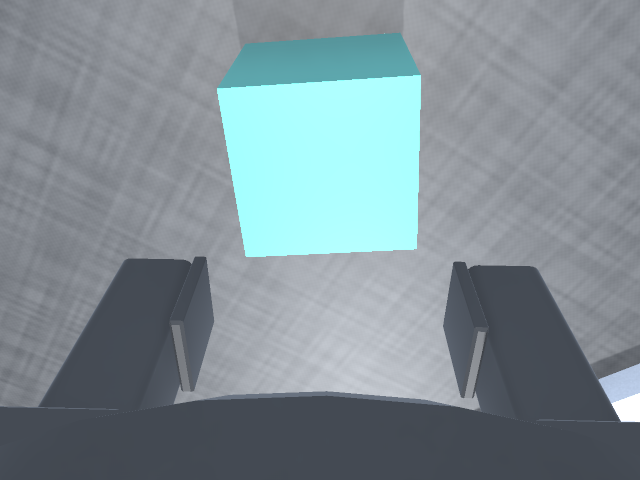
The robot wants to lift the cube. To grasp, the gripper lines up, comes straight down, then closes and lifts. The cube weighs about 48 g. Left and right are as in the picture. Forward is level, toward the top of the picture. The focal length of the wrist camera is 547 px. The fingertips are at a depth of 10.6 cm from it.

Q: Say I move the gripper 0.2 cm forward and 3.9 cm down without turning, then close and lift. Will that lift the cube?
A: Yes.

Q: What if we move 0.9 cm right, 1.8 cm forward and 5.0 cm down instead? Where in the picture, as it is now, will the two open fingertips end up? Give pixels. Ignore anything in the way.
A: (278, 113) and (459, 115)

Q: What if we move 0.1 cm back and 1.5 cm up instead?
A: (193, 347) and (462, 353)

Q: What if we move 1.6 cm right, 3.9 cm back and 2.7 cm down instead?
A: (303, 346) and (472, 350)

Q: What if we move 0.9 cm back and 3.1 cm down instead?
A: (238, 244) and (421, 248)

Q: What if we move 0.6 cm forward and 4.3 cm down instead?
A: (241, 168) and (420, 171)
